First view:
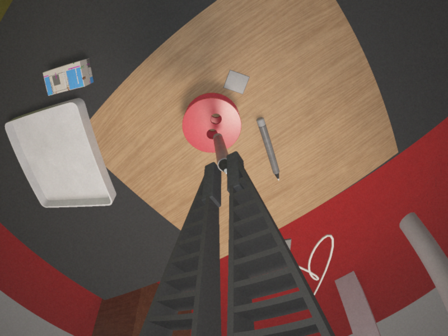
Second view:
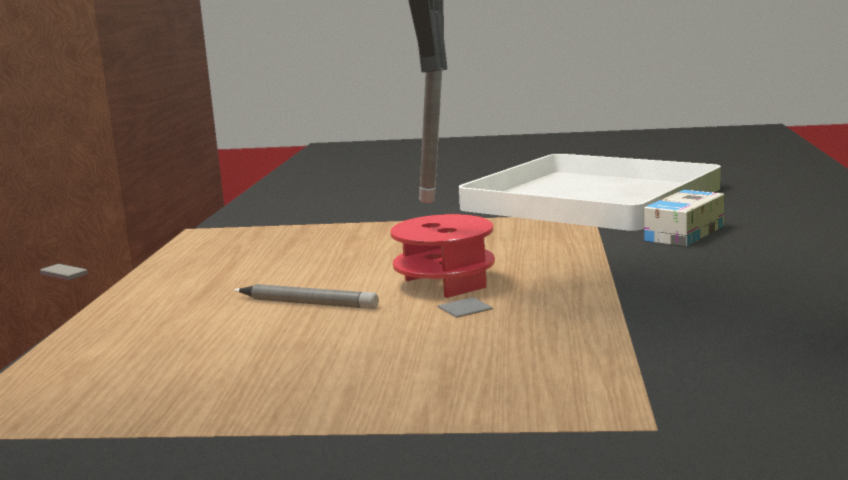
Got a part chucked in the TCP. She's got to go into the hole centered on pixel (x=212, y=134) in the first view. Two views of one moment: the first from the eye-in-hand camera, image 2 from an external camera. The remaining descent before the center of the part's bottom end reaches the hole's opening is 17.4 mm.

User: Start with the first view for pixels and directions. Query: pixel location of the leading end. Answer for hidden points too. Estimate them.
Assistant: x=217, y=137
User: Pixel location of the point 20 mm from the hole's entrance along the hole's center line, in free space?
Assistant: x=211, y=142
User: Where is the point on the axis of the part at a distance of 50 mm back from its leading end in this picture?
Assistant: x=221, y=151
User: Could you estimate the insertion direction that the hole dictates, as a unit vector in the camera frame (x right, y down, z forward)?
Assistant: [-0.03, -0.53, 0.85]
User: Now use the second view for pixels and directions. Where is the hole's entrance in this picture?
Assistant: x=431, y=225
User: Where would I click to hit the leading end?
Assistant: x=426, y=200
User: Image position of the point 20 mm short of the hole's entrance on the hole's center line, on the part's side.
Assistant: x=429, y=193
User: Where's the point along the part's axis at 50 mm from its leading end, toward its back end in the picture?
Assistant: x=431, y=122
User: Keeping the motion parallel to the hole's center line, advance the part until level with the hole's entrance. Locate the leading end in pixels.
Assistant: x=428, y=228
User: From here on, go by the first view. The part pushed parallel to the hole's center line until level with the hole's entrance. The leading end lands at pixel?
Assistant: x=217, y=130
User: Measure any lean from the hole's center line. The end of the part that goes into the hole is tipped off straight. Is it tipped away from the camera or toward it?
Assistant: away
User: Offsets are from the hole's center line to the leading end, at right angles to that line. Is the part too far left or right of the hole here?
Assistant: right
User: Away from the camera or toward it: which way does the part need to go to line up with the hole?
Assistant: away
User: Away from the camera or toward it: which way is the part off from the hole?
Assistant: toward
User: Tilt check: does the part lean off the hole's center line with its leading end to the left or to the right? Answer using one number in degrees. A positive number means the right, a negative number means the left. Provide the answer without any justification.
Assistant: -3
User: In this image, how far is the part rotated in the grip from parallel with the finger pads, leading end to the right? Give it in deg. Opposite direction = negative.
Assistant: -13
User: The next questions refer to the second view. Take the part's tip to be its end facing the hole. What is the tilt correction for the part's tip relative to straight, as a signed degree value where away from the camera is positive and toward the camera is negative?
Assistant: -10°
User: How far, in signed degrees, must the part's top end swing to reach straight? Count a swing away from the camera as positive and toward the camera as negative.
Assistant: +10°
